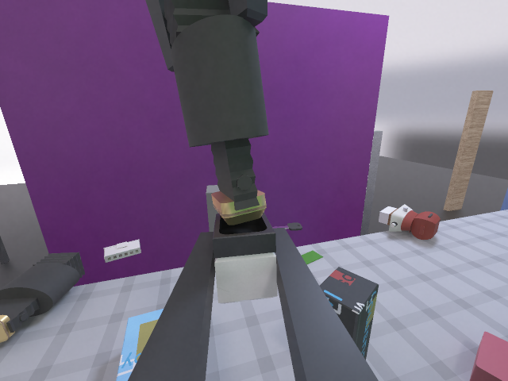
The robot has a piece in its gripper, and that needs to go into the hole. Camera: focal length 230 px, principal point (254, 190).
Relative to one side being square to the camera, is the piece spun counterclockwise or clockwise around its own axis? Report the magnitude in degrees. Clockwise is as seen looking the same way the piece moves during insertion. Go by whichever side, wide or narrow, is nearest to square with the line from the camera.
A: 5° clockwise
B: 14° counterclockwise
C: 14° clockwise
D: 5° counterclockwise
B
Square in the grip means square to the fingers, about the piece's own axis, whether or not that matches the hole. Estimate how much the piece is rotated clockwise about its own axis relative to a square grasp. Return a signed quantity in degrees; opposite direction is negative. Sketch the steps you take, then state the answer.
Across its tip, its midline runs from (223, 219) to (254, 211)
Square in the fingers, that would run from (226, 220) to (251, 210)
So it's rolled about 25° clockwise
Answer: 25
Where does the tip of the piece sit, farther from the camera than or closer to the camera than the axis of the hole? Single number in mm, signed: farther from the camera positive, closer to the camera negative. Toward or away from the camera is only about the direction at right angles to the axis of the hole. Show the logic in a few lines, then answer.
Tip at (239, 215), hole at (241, 221)
Gap along the axis ≈ 2.2 mm
Pushed straight in, it lands at (239, 220)
Its miss has a component of 1.7 px farther from the camera
Scale that way ≈ 0.74 px/mm
Offset = 1.7 / 0.74 = 2.3 mm
Answer: 2.3
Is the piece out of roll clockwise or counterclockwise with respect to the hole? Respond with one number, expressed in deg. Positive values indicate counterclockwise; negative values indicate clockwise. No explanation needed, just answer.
13
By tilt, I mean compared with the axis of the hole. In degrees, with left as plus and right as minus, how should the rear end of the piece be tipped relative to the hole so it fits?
-6°
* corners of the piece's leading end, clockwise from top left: (219, 213), (247, 206), (263, 217), (229, 226)
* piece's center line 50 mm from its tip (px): (220, 97)
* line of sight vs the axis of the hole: 71°
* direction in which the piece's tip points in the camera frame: [0.14, 0.97, 0.21]
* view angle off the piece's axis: 73°
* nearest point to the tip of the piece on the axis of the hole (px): (241, 216)
